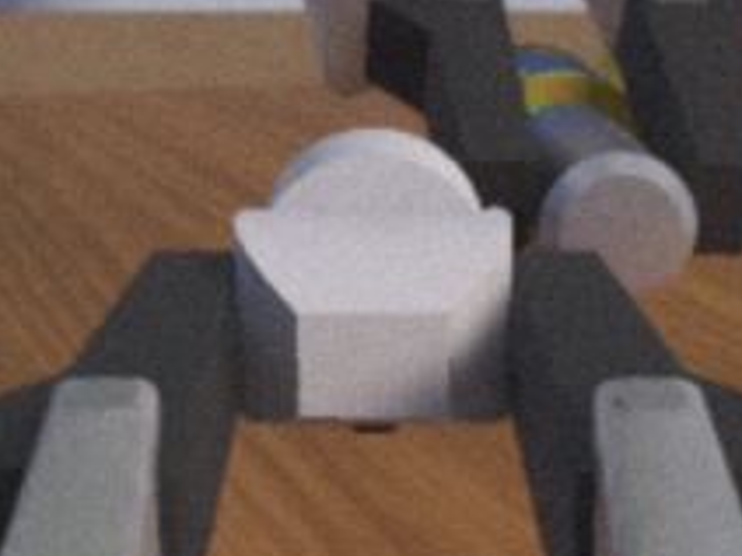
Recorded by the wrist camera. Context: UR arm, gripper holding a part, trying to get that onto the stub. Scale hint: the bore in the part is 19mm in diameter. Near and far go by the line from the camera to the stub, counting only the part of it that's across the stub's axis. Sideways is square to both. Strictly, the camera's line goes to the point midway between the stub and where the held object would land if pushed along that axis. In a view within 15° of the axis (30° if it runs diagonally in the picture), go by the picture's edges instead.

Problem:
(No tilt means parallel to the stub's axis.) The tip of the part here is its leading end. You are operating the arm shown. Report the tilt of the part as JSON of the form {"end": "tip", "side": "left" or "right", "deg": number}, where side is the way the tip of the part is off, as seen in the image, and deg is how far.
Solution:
{"end": "tip", "side": "right", "deg": 3.6}
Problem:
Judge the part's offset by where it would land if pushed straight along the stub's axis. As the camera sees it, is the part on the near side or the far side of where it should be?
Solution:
the near side
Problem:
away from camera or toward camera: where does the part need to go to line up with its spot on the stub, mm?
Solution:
away from camera, 13.7 mm
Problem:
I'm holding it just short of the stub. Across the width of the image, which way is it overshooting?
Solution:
To the left.
